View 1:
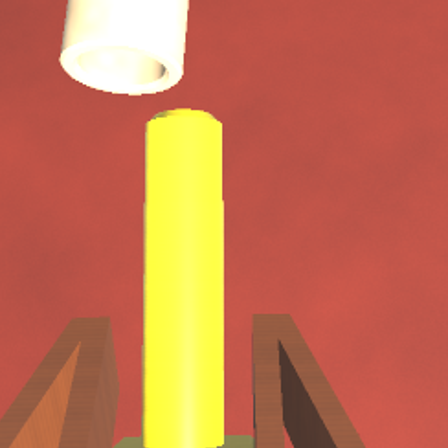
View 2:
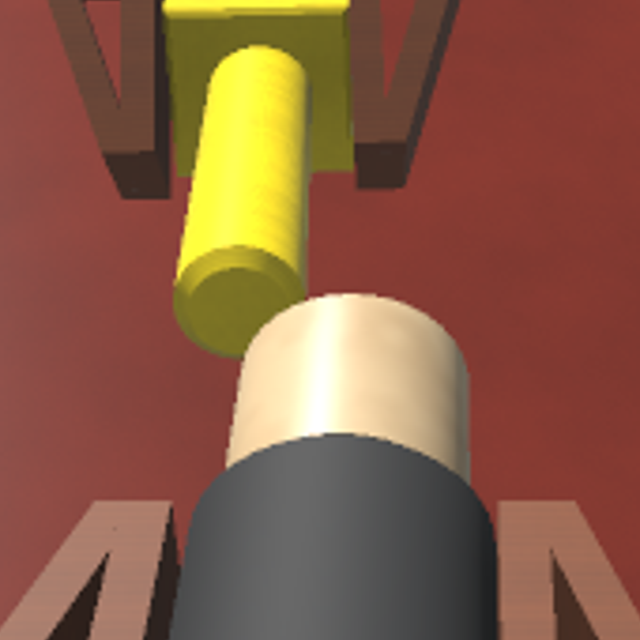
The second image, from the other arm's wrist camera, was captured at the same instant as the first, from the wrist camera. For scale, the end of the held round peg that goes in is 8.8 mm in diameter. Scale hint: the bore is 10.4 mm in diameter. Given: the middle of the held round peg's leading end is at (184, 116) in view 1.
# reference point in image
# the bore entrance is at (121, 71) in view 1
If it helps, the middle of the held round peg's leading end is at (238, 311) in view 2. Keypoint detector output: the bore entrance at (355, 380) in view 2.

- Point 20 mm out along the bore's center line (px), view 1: (103, 233)
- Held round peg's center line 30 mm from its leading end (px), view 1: (183, 383)
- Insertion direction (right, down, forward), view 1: [0.05, -0.95, 0.32]
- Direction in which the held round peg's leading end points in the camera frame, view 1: [-0.01, -0.98, 0.19]
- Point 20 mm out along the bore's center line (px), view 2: (369, 202)
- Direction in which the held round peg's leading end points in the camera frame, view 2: [0.06, 0.45, -0.89]
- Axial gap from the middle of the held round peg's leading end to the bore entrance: 5.9 mm
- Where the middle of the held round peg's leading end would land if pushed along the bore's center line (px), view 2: (228, 368)
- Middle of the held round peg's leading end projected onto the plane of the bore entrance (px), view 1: (187, 70)
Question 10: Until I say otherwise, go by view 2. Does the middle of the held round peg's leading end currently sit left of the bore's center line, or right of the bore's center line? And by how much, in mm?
Left, 8.1 mm
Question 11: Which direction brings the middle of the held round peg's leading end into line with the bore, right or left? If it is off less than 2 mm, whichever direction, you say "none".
Right
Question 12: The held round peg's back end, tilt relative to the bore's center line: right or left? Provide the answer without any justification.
Left
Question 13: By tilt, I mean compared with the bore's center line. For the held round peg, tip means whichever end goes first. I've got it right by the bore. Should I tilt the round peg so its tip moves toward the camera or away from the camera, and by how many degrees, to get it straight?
Tip away from the camera, 8.1°
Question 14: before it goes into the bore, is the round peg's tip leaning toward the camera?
yes
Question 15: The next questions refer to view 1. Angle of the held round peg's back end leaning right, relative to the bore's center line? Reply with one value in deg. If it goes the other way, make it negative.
+4.7
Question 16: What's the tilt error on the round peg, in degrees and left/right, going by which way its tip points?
4.7° left
